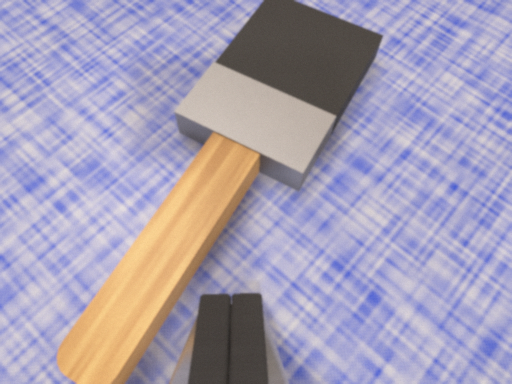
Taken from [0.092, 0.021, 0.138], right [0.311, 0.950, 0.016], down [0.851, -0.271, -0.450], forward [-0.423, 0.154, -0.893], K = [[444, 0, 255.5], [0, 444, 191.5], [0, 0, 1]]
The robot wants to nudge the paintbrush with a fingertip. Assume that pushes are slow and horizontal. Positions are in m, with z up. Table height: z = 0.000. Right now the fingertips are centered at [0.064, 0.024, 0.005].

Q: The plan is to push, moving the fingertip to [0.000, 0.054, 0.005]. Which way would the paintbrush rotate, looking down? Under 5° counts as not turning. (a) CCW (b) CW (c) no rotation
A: c

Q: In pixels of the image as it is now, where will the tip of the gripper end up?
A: [257, 115]
